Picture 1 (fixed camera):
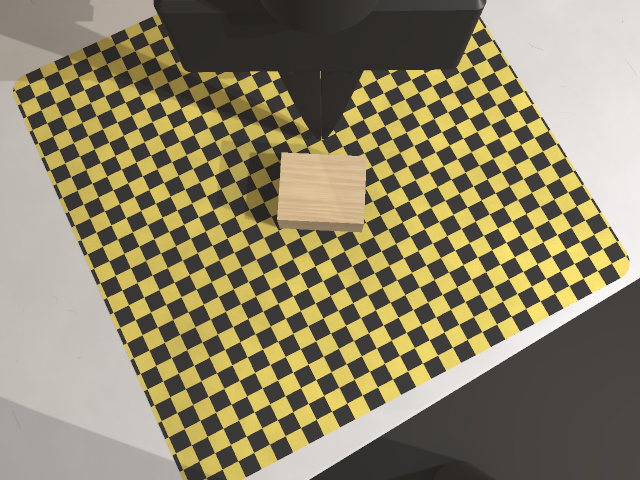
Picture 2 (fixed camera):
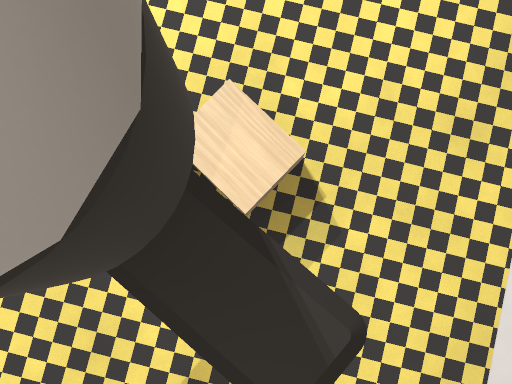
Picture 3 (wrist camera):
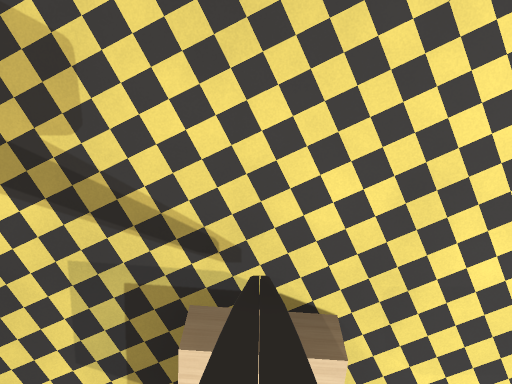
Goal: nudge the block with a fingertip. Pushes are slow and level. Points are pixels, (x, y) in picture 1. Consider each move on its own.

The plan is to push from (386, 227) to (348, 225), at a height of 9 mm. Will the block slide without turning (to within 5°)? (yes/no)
no

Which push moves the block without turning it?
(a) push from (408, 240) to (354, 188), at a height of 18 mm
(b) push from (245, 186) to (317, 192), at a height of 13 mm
(b)

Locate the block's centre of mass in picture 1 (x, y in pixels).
(322, 193)

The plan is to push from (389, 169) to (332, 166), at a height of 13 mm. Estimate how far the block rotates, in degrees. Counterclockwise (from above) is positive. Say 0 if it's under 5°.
28

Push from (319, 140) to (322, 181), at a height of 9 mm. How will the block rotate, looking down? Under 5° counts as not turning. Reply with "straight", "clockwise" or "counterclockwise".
straight

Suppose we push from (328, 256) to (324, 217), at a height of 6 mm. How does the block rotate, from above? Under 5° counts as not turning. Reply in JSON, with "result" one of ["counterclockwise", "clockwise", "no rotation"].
{"result": "no rotation"}

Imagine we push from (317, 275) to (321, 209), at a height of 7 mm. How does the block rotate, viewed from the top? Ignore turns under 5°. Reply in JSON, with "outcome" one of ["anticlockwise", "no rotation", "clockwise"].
{"outcome": "no rotation"}

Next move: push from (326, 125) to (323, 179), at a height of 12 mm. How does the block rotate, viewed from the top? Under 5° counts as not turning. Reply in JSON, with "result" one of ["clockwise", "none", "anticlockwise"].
{"result": "none"}

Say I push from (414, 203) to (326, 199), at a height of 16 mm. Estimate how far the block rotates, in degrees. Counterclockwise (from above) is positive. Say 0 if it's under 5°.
-7

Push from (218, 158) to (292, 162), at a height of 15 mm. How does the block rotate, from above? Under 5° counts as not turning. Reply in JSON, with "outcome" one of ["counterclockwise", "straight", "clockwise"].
{"outcome": "clockwise"}
